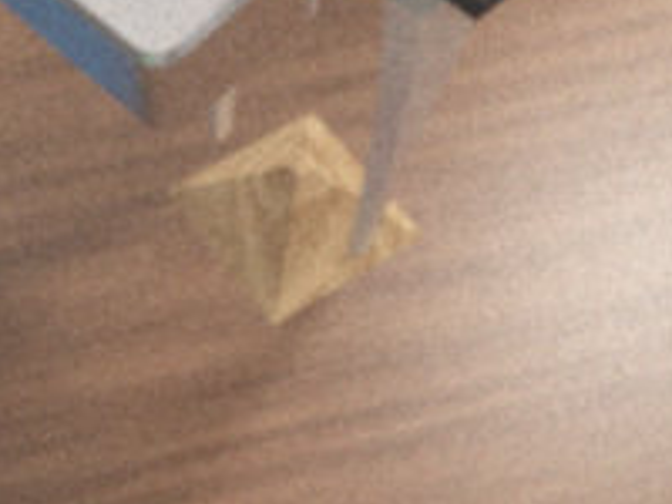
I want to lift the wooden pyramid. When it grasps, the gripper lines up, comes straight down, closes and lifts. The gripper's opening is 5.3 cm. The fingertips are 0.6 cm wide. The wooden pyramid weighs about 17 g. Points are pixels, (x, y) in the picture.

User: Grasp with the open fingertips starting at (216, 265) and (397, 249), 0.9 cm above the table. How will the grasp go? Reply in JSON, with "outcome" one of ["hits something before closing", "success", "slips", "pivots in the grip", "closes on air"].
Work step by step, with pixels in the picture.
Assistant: Way in: clear.
The fingers overlap it by 0.4 cm from their tips.
They meet a corner or a slope.
That's too steep for friction to hold.
Answer: {"outcome": "slips"}
